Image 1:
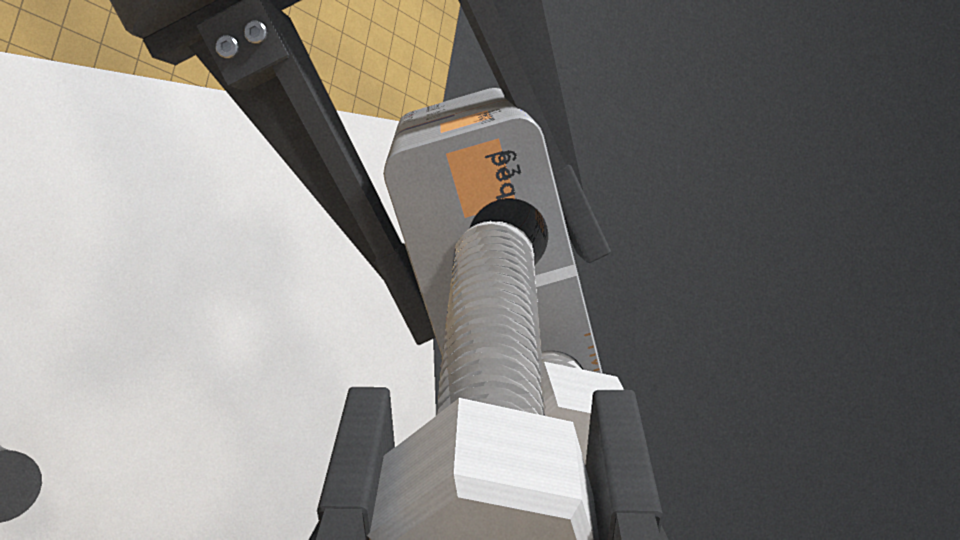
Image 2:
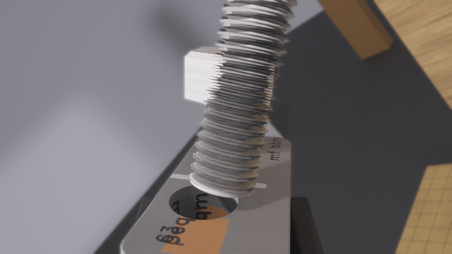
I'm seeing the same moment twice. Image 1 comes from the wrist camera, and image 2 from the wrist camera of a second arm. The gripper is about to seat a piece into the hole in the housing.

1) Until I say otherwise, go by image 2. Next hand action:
Swing the piece's back end 10 deg left and 9 deg toward the camera, pivoting on its tip. Shift the piece 5.0 mm left and 1.0 mm toward the camera. Then guide it straight in.
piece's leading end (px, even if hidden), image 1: (493,255)
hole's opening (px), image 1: (508,237)
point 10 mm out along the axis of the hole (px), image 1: (512,249)
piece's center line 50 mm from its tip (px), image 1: (491,390)
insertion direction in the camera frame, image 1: [-0.06, -0.33, 0.94]
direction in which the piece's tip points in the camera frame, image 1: [0.02, -0.53, 0.85]
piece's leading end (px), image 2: (221,185)
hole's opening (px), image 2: (203,200)
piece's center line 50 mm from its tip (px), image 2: (258,11)
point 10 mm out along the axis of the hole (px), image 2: (204,169)
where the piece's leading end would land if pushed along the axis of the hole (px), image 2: (220,199)
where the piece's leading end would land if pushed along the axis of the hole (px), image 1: (492,249)

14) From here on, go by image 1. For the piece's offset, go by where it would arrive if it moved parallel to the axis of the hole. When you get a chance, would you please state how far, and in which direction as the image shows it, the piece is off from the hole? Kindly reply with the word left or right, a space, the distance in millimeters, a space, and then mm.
left 4.7 mm

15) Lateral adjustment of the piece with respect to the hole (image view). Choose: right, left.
Right
